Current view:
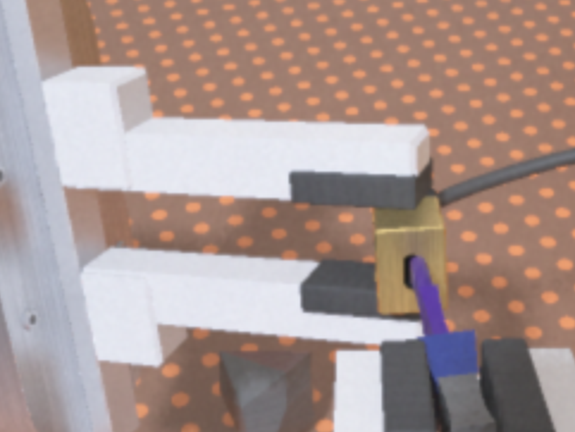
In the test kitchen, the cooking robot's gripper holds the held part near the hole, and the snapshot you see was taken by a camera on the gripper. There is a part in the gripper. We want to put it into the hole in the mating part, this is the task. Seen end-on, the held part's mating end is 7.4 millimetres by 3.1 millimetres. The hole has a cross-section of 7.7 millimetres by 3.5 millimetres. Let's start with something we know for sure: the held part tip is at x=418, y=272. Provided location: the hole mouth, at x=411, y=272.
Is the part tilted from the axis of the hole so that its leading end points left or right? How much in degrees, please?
3° left
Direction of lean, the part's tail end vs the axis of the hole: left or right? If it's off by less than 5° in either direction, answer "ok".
ok
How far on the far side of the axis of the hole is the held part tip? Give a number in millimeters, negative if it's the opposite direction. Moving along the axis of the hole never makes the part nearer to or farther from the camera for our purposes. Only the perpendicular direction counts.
0.3
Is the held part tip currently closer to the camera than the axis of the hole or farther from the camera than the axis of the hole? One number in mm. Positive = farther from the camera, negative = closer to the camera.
0.3
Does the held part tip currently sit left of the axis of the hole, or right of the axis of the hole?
right
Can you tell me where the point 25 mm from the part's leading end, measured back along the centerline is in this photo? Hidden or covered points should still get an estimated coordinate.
x=435, y=329
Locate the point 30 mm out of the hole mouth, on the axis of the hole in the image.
x=422, y=342
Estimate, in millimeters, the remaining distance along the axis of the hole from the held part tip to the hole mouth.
0.2 mm
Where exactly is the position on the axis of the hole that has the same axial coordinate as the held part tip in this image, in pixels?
x=411, y=272
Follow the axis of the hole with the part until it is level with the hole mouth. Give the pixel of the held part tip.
x=418, y=272
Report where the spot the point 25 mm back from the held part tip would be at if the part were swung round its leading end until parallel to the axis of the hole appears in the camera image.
x=428, y=329
